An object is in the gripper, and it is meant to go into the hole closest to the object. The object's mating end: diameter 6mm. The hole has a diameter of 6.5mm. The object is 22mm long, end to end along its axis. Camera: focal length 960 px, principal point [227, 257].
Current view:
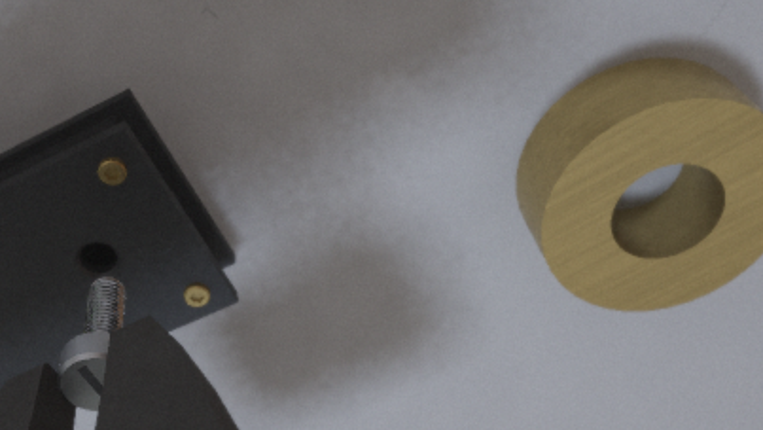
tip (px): [107, 290]
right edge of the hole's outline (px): [116, 262]
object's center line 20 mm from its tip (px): [97, 373]
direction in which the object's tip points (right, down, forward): [-0.03, -0.57, 0.82]
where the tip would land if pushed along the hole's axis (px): [112, 248]
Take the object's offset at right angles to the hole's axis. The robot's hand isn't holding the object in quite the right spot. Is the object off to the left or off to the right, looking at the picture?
It's off to the right.
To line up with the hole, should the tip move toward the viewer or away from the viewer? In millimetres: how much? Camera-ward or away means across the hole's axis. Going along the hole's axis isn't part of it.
away, 3 mm
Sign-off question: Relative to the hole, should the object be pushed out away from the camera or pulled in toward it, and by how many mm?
Out away from the camera, 3 mm
